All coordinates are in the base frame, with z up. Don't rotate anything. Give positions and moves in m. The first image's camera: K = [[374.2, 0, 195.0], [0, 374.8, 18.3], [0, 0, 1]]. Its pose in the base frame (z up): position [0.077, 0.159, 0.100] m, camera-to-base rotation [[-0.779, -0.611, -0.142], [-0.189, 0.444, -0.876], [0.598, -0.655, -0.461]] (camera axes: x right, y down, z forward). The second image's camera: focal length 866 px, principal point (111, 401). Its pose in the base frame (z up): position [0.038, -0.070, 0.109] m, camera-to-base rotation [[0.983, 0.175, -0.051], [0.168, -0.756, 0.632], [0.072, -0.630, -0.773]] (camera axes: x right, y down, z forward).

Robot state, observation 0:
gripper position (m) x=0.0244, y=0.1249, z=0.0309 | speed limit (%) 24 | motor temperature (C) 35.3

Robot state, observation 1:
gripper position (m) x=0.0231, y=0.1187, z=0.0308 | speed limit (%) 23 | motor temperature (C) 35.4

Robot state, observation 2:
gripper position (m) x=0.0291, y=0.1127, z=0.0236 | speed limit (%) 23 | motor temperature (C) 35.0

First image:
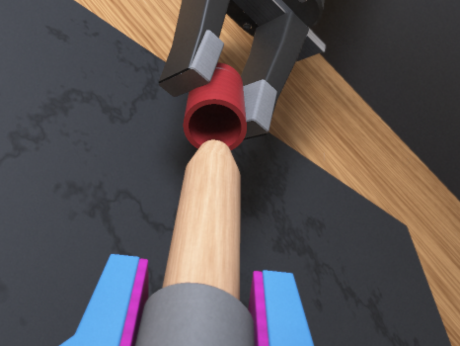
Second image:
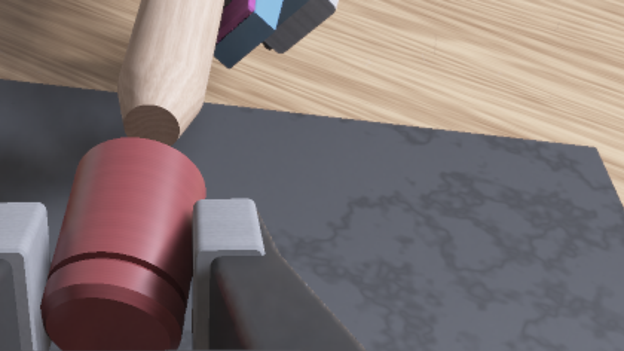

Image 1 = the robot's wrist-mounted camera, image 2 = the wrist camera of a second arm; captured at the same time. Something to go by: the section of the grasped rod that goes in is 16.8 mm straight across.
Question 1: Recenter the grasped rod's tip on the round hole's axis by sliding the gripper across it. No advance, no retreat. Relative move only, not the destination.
x=0.0003, y=0.0000, z=-0.0002

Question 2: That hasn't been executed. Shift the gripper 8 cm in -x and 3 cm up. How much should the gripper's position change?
x=-0.0800, y=0.0000, z=0.0300

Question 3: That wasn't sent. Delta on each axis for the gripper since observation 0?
x=0.0047, y=-0.0122, z=-0.0073
